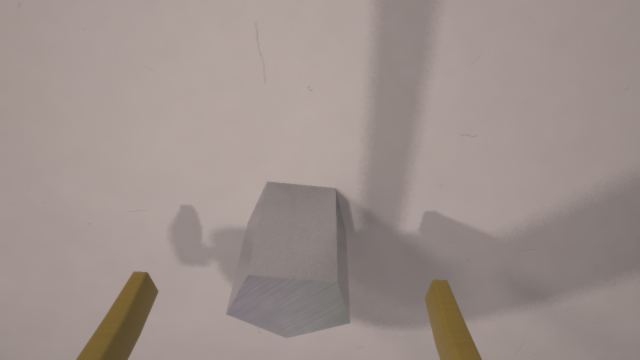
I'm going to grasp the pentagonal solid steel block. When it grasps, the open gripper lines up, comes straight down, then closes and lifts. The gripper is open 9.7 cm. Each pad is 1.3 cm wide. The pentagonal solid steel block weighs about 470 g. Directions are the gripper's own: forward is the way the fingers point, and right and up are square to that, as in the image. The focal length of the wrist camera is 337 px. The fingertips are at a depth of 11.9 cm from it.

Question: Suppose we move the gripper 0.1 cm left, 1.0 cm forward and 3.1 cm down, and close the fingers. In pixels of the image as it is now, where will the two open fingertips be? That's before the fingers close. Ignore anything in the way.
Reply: (181, 301) and (404, 307)

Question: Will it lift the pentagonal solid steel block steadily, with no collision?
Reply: No

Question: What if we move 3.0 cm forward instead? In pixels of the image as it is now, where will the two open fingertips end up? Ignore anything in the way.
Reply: (181, 219) and (412, 225)

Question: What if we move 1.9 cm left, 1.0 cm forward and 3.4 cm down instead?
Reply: (143, 302) and (362, 308)
